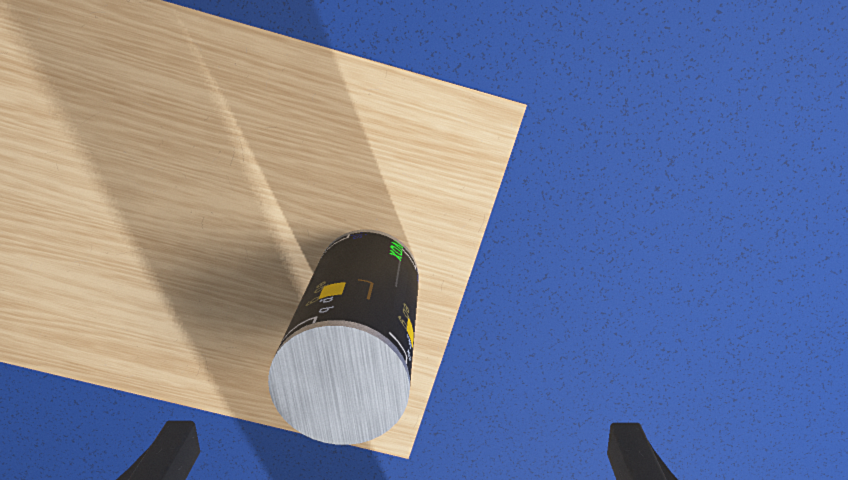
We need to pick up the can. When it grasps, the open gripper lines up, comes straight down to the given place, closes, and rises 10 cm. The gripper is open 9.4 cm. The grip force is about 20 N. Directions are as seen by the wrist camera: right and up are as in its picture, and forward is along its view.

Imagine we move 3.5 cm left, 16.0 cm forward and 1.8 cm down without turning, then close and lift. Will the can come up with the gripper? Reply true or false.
true

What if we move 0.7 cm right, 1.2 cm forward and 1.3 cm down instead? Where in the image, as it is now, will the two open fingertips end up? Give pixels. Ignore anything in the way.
(245, 471) and (623, 473)

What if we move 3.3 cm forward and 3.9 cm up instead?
(241, 261) and (572, 260)
